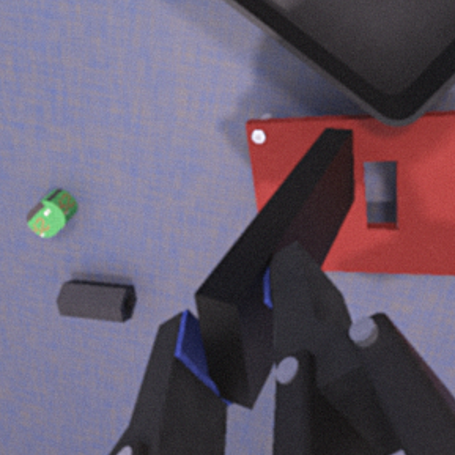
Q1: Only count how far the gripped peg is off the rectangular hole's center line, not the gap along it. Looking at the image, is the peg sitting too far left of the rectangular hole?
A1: Yes
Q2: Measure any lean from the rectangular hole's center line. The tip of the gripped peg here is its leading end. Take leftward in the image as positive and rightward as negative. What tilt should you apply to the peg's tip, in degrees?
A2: 14°
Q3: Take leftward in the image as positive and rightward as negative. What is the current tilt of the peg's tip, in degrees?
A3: -14°
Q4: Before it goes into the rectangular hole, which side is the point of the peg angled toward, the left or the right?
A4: It's angled toward the right.
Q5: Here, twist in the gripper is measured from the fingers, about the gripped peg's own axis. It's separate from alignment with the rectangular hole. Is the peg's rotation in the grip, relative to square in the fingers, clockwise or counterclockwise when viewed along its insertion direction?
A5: Clockwise
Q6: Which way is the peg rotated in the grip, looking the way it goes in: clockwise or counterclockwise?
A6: clockwise
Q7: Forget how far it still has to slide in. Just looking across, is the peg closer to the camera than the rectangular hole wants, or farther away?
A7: closer
